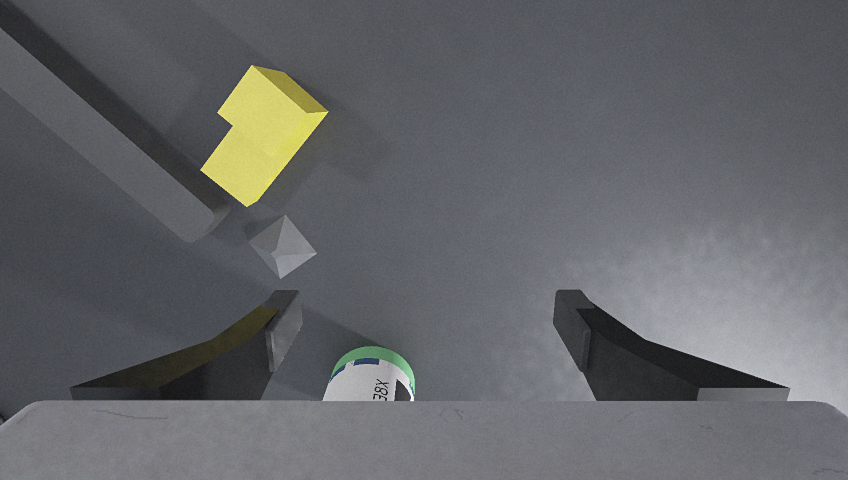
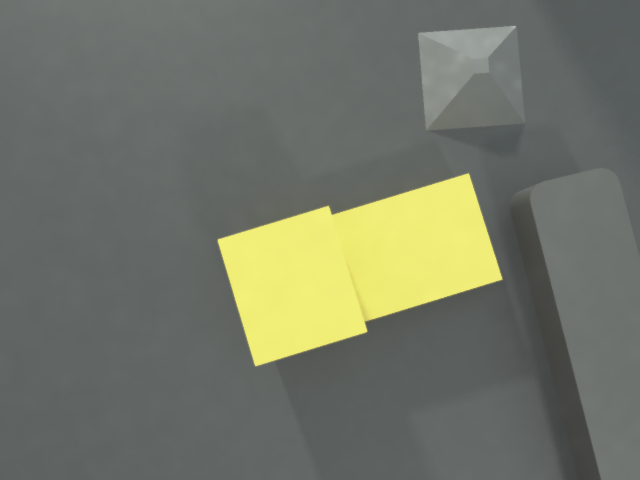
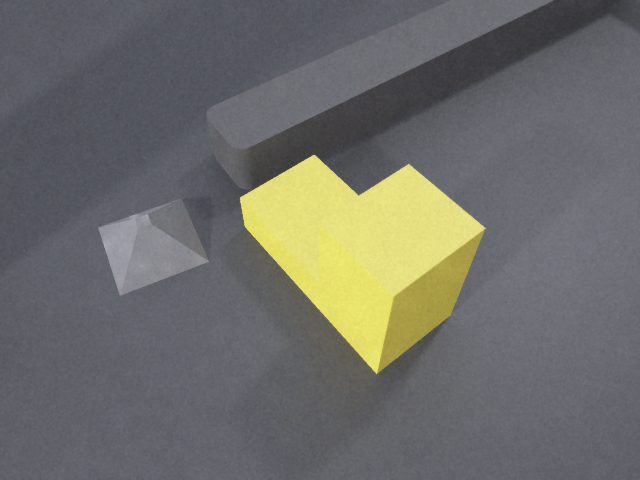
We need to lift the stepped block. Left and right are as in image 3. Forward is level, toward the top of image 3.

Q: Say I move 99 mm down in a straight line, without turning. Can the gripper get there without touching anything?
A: Yes.
